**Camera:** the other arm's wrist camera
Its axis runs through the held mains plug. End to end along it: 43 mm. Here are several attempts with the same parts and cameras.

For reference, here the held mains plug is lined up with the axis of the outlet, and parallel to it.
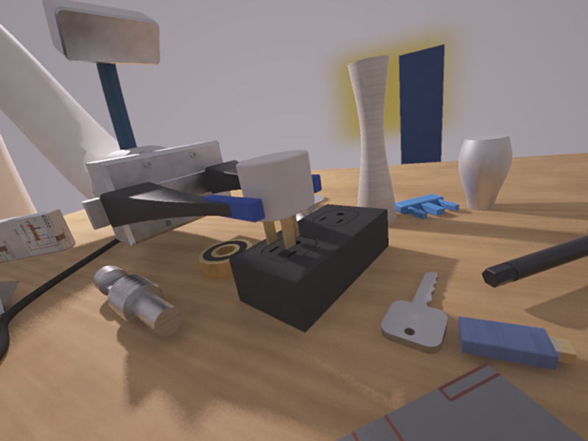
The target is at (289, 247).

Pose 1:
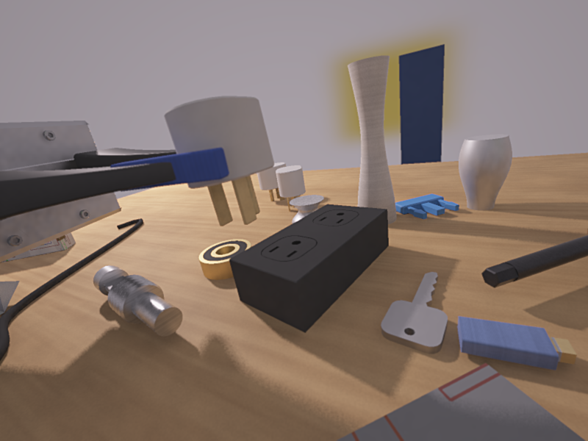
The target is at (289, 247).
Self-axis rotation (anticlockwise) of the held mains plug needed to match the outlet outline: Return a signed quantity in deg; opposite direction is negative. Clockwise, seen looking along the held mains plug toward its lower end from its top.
-12

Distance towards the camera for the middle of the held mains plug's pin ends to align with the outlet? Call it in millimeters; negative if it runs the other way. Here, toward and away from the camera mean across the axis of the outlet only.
-23

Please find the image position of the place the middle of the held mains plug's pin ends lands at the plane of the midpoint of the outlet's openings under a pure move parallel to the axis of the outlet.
(259, 275)

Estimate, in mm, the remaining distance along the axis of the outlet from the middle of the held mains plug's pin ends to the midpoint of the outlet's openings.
27 mm

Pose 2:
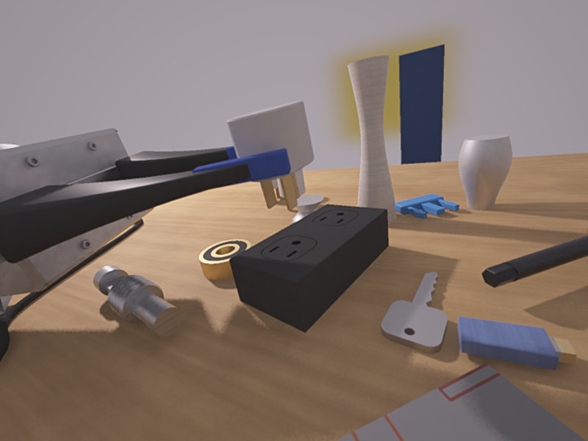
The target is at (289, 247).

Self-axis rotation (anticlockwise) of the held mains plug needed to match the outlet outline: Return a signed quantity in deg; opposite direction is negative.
-3

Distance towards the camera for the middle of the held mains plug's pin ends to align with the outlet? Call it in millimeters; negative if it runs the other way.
-1

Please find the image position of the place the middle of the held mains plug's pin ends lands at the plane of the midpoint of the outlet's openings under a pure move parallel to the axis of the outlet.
(296, 246)

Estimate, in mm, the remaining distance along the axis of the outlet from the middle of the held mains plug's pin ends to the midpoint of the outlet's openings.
24 mm
